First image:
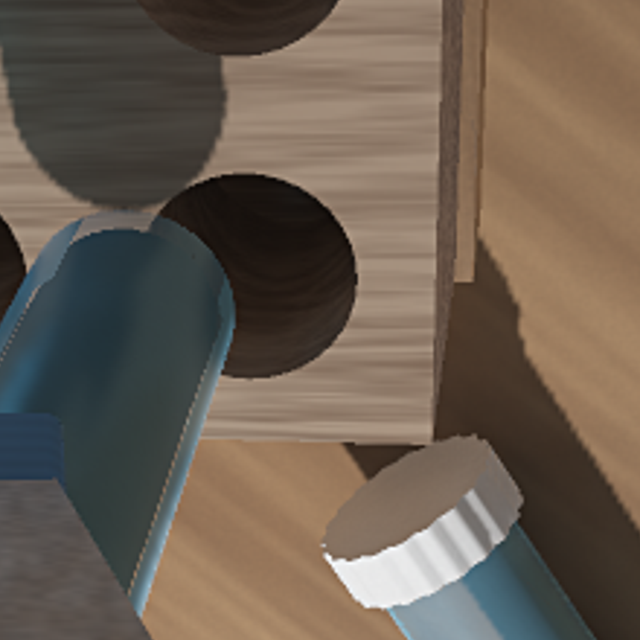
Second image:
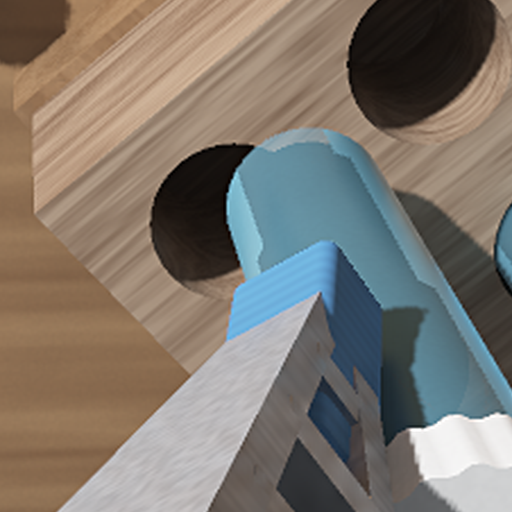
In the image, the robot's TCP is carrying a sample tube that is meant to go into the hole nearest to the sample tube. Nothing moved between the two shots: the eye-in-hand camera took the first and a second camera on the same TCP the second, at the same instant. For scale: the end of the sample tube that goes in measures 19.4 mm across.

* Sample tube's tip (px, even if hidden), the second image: [306, 203]
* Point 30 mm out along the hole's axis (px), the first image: [198, 424]
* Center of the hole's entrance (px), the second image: [233, 223]
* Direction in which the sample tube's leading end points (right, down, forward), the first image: [0.23, -0.55, 0.80]
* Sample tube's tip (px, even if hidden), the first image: [130, 306]
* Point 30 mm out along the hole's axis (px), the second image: [263, 316]
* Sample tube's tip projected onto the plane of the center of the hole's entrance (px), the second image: [296, 181]
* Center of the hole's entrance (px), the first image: [246, 278]
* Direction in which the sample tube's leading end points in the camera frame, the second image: [-0.20, -0.45, 0.87]
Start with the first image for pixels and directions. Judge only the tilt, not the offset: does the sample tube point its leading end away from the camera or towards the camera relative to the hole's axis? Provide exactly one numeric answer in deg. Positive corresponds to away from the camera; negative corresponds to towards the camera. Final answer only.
0
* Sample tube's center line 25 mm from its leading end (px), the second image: [340, 280]
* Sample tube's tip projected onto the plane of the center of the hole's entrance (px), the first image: [146, 269]
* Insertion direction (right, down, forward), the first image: [0.23, -0.55, 0.80]
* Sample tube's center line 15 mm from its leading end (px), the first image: [100, 377]
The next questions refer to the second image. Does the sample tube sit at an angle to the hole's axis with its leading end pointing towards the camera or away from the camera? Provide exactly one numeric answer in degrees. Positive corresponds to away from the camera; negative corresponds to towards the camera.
0
